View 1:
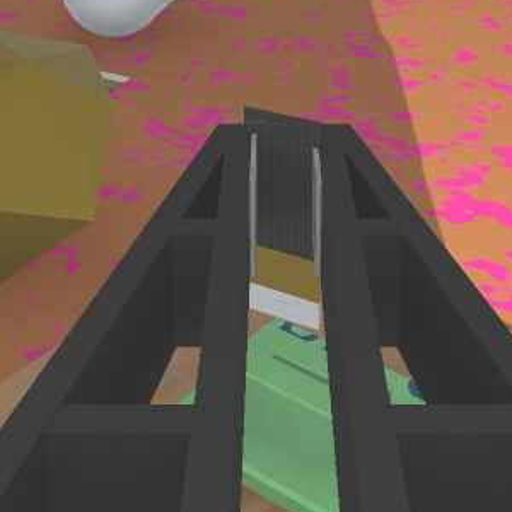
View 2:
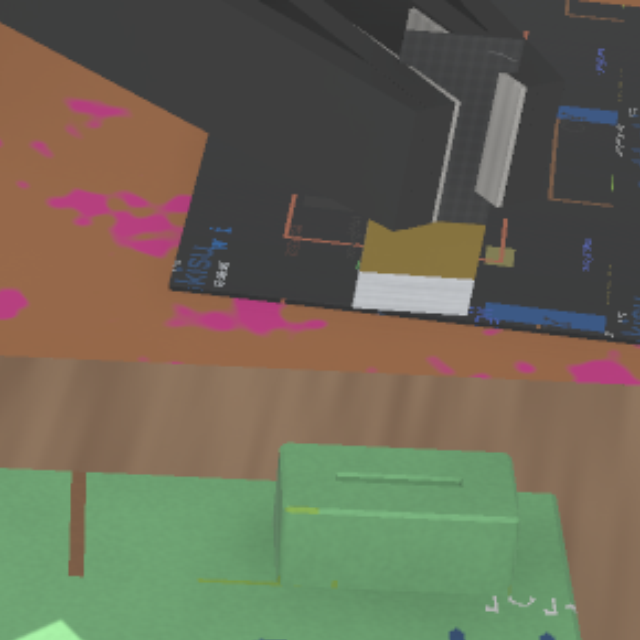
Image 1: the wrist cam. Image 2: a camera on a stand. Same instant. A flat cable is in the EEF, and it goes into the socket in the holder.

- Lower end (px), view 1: (281, 317)
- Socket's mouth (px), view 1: (307, 370)
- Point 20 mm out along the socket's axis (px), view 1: (317, 252)
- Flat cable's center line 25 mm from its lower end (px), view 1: (282, 146)
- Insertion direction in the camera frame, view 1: [-0.06, 0.94, 0.32]
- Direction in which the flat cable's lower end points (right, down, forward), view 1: [0.00, 0.96, 0.29]
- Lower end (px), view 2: (409, 310)
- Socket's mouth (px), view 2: (399, 479)
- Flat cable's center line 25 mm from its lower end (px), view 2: (456, 78)
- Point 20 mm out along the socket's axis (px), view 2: (420, 300)
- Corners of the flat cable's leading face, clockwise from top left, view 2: (352, 305), (466, 313), (466, 315), (353, 307)
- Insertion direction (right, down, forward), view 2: [-0.04, 0.82, 0.56]
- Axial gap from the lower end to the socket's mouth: 14.0 mm
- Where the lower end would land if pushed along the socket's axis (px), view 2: (395, 433)
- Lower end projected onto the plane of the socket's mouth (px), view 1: (275, 401)

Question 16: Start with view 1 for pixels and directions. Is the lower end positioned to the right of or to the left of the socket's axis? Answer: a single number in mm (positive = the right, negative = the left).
-4.2

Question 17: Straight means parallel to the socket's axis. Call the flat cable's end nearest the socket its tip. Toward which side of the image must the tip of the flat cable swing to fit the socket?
Left

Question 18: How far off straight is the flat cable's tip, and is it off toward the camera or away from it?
2°, toward the camera

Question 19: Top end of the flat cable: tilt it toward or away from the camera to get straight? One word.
toward

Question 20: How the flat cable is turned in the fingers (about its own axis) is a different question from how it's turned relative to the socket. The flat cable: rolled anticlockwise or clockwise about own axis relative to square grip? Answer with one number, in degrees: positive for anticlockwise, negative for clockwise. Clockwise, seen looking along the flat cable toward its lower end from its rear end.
-29

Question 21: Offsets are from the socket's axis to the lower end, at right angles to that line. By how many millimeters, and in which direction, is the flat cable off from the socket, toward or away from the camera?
7.1 mm toward the camera

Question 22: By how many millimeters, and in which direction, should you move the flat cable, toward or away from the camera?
7.1 mm away from the camera
